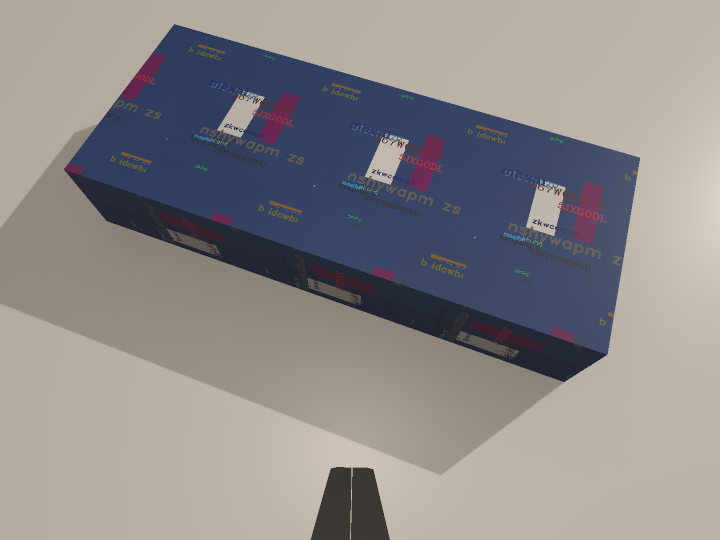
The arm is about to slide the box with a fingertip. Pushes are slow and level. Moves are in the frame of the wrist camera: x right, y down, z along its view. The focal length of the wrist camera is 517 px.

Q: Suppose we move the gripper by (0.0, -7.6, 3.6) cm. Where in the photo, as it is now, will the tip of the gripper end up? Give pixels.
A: (352, 211)

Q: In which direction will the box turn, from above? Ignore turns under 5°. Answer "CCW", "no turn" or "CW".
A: no turn
